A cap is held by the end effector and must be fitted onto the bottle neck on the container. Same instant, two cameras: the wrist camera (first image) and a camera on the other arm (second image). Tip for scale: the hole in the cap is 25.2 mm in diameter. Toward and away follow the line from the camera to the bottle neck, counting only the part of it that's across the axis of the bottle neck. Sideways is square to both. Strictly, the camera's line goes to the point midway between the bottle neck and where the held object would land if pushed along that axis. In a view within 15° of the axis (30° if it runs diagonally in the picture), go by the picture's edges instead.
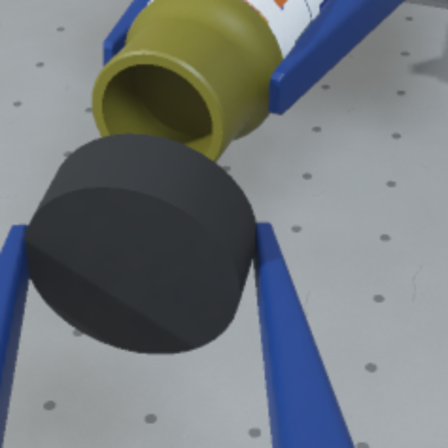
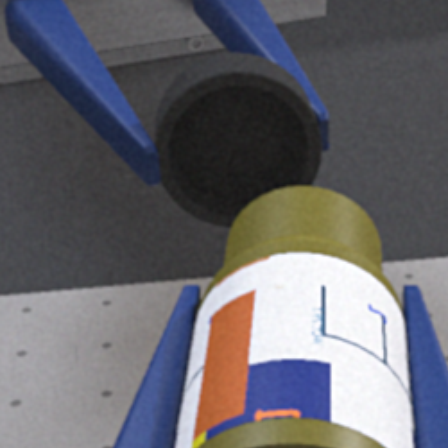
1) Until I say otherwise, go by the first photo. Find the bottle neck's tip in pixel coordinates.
(156, 119)

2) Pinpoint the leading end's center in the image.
(153, 218)

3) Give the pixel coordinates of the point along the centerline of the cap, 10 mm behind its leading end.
(133, 266)

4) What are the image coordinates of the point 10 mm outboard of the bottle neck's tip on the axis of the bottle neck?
(131, 147)

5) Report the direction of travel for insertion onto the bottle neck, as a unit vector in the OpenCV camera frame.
[0.37, -0.46, 0.81]

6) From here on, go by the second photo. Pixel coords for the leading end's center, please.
(239, 152)

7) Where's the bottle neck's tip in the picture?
(304, 250)

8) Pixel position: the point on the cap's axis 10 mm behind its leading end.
(236, 133)

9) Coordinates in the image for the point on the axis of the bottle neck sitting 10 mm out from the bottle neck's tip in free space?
(305, 217)

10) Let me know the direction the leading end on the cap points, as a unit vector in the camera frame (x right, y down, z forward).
[0.13, 0.39, -0.91]

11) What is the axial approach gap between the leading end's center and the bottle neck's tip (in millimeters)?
29.0 mm

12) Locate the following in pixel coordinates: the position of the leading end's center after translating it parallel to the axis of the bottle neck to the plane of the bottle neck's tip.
(225, 241)

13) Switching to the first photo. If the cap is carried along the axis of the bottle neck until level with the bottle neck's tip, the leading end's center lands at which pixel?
(226, 124)

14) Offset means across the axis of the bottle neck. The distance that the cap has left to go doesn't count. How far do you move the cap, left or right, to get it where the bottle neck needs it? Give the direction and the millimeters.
9.3 mm left

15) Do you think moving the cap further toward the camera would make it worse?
Yes

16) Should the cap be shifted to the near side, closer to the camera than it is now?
No

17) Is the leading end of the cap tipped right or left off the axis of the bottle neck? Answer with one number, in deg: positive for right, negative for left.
-10
